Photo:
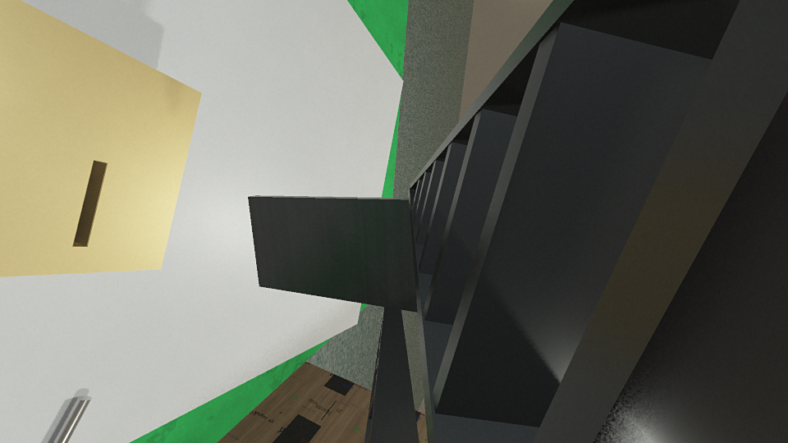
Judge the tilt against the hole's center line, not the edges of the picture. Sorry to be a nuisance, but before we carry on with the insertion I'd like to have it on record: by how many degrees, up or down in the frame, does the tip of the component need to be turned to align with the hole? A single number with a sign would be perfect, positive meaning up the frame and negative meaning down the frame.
+8°
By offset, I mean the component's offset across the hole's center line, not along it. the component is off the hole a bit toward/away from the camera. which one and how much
away, 21.4 mm
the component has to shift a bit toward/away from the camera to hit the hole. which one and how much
toward, 21.4 mm
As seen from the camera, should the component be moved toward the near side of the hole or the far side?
near
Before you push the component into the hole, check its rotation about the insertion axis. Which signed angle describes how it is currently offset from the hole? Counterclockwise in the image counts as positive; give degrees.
+17°
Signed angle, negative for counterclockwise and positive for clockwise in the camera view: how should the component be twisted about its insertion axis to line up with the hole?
17°
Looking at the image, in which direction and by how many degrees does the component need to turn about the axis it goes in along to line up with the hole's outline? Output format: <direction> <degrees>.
clockwise 17
